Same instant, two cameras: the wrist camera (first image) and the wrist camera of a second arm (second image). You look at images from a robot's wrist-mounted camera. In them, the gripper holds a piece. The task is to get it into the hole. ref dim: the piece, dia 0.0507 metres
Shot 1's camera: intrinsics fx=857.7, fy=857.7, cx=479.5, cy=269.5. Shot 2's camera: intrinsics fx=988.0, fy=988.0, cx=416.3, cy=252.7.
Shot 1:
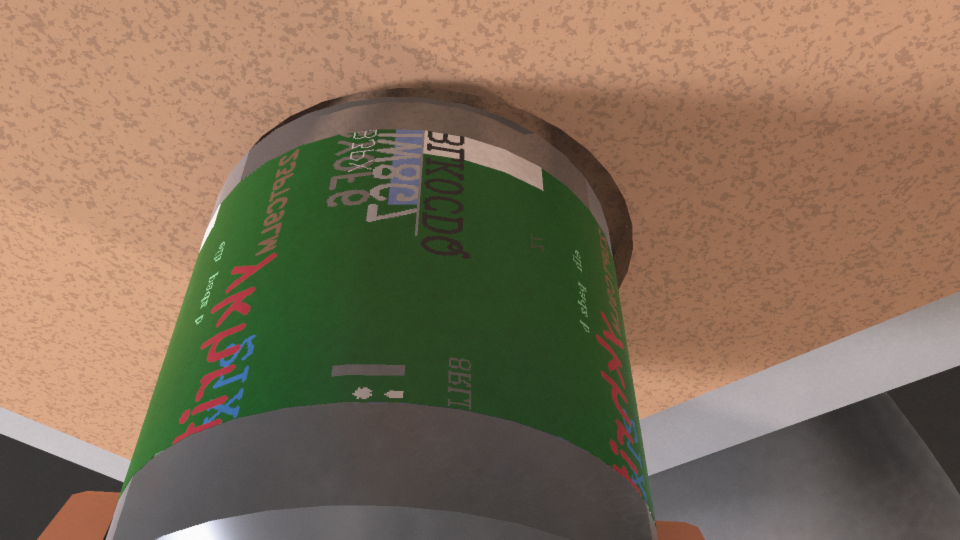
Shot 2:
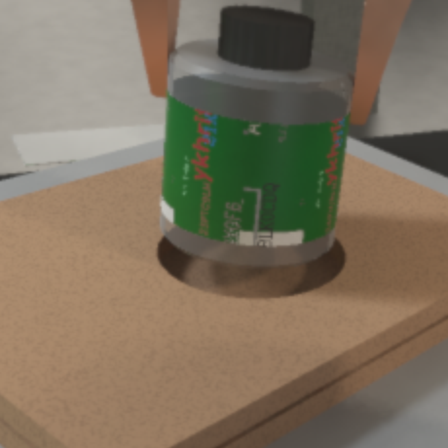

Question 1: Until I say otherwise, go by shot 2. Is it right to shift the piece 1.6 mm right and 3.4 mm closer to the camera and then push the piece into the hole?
No. Tilt the piece's tail end 3° left and 4° closer to the camera, pivoting on its leading end. Then make that move, and guide it straight in.
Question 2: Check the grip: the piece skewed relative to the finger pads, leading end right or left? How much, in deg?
0°
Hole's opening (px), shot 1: (429, 251)
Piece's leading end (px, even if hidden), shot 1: (413, 252)
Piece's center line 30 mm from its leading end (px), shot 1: (398, 448)
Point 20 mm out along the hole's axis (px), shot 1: (415, 374)
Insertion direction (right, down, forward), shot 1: [0.04, -0.76, 0.65]
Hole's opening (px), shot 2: (252, 251)
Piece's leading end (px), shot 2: (247, 235)
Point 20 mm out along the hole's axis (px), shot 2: (255, 189)
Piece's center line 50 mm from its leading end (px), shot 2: (263, 69)
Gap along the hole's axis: 3.3 mm
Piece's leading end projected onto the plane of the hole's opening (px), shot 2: (247, 245)
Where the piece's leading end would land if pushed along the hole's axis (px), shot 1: (415, 233)
